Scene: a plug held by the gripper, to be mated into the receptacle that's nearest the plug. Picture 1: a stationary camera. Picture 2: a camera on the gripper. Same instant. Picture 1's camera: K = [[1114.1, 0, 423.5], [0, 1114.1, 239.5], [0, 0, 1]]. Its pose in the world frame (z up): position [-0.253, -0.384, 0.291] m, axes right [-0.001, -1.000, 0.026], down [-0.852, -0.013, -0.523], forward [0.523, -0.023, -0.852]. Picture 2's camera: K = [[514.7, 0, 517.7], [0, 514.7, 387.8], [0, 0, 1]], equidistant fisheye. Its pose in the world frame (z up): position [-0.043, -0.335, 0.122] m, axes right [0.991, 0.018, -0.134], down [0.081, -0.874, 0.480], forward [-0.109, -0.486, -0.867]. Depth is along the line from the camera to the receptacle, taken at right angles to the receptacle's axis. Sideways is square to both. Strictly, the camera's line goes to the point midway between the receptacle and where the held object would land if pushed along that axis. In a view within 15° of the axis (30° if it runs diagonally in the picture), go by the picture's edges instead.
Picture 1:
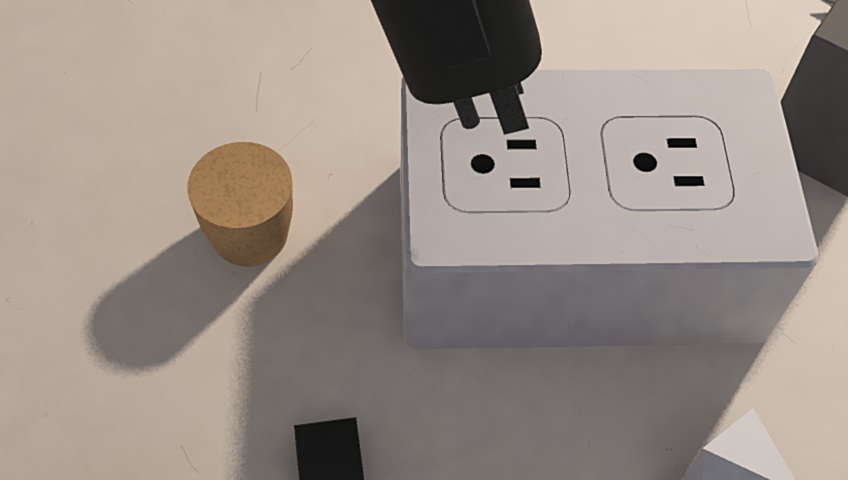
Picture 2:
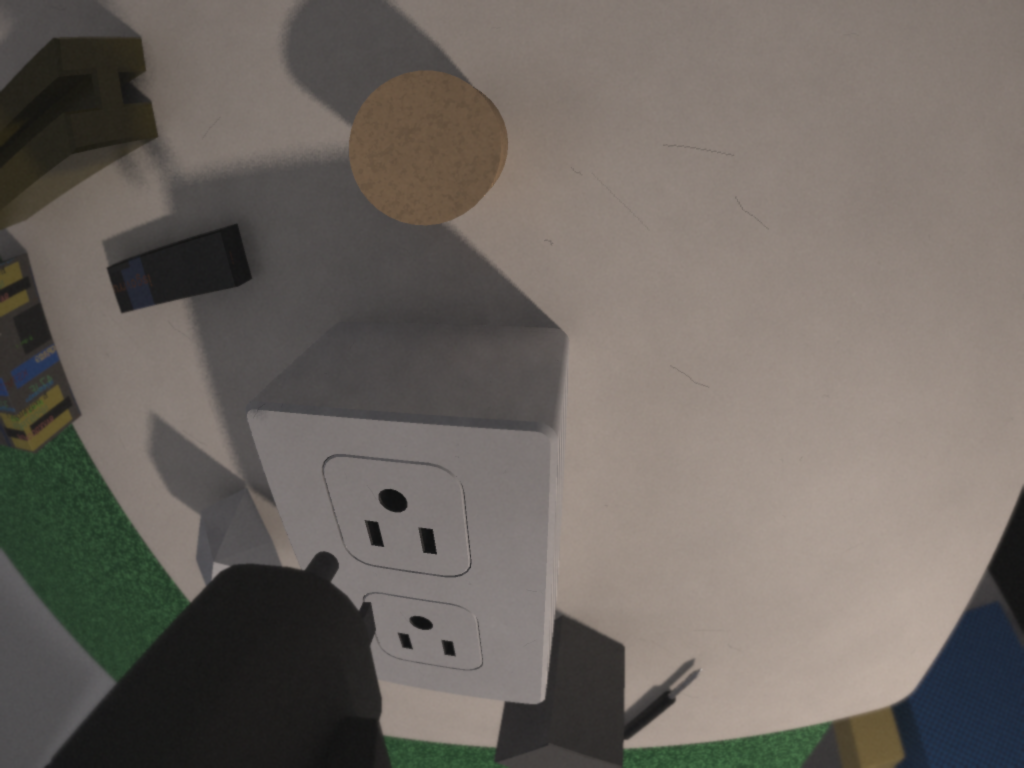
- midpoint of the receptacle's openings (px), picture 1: (504, 163)
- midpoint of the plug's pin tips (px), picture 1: (494, 117)
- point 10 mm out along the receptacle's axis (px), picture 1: (507, 141)
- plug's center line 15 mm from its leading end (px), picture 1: (478, 74)
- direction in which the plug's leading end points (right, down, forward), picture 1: [0.29, 0.61, 0.74]
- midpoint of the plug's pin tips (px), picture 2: (332, 589)
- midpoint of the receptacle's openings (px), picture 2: (397, 521)
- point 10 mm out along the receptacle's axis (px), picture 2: (382, 553)
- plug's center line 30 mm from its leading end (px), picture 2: (270, 702)
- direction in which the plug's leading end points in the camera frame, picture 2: [-0.01, -0.18, 0.98]
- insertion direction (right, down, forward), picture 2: [0.13, -0.48, 0.87]
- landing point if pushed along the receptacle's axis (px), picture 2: (377, 501)
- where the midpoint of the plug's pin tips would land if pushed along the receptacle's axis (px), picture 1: (486, 175)

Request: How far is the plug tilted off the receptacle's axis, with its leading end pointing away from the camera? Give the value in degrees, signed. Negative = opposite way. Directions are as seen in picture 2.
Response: 20

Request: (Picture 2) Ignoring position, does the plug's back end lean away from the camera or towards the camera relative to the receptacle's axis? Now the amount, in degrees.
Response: towards, 20 degrees

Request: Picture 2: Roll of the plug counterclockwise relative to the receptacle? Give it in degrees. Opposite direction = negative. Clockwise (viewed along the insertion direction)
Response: 2

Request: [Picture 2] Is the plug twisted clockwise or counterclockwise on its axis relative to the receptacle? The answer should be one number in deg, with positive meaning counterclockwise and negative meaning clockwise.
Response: 2

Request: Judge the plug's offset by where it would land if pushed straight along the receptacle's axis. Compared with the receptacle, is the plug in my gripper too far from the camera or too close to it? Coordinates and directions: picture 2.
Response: It's too close to the camera.

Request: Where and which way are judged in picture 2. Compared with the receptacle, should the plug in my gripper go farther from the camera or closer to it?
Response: It should go farther from the camera.

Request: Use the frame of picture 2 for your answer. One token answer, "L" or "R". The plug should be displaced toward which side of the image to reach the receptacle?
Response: R

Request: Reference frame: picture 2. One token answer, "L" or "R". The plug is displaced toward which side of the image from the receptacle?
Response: L
